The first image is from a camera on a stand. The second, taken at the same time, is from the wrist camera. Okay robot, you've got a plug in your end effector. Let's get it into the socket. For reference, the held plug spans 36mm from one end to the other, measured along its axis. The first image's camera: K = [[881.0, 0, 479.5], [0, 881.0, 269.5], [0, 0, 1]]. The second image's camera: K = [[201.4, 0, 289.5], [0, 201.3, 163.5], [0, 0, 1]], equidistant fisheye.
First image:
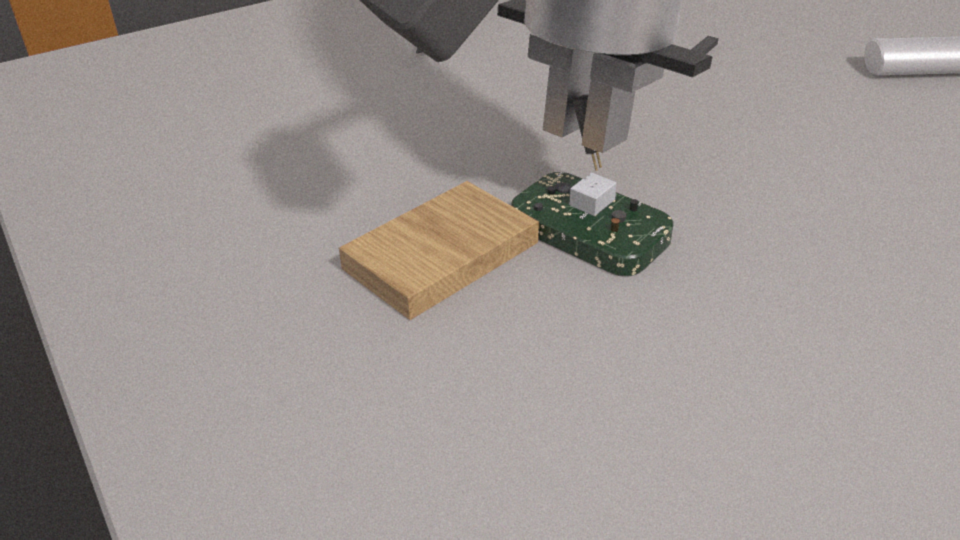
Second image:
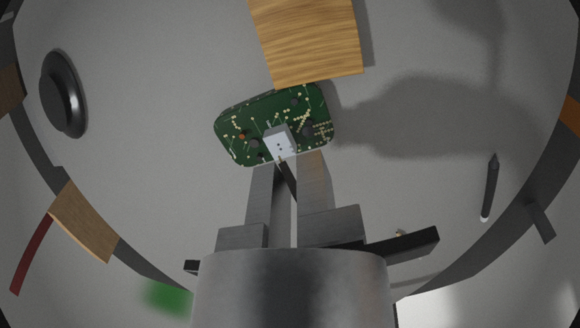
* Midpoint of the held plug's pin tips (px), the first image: (598, 168)
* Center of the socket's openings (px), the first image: (593, 184)
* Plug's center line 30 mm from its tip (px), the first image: (584, 109)
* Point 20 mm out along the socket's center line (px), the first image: (596, 149)
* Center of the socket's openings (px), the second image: (279, 147)
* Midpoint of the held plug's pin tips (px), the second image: (280, 158)
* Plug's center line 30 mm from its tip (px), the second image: (296, 191)
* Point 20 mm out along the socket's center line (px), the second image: (275, 168)
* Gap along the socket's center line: 7.7 mm
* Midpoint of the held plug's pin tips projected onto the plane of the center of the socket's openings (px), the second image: (281, 150)
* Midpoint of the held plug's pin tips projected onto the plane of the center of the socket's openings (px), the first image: (597, 182)

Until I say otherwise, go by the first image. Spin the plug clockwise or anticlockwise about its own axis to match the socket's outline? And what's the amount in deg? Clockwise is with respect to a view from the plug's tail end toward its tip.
Unclear from this view: probably between 11.0° clockwise and 19.0° anticlockwise. A closer look or another angle would help.

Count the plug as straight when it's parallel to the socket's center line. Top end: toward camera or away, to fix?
toward

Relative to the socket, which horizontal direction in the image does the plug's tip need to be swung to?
Left

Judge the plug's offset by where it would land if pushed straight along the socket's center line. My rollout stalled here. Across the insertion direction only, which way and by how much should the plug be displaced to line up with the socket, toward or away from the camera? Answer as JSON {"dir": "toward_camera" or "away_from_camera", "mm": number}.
{"dir": "toward_camera", "mm": 2.5}

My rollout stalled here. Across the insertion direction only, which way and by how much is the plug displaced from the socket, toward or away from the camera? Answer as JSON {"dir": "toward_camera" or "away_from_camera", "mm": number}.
{"dir": "away_from_camera", "mm": 2.5}
